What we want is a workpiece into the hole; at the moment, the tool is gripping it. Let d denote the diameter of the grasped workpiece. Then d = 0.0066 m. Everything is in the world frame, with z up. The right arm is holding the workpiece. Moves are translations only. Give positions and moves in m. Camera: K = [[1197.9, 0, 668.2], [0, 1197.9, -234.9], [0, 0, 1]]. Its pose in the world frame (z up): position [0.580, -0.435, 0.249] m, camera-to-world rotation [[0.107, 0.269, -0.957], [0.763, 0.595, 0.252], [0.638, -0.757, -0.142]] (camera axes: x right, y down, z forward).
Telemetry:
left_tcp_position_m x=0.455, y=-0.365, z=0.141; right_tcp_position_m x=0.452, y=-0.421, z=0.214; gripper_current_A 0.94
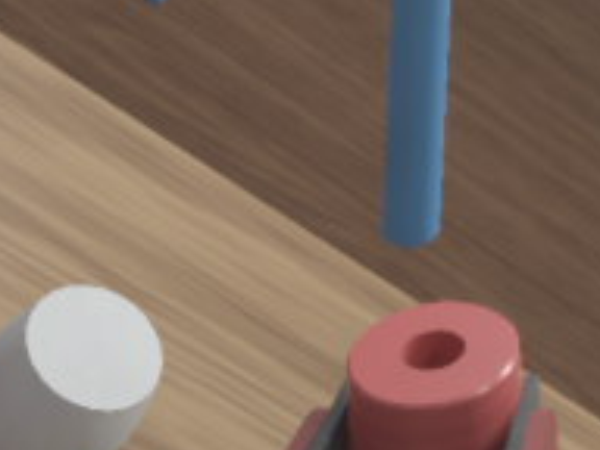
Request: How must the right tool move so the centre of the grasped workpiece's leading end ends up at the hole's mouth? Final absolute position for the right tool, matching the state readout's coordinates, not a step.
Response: x=0.451, y=-0.409, z=0.202

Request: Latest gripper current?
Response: 0.94 A
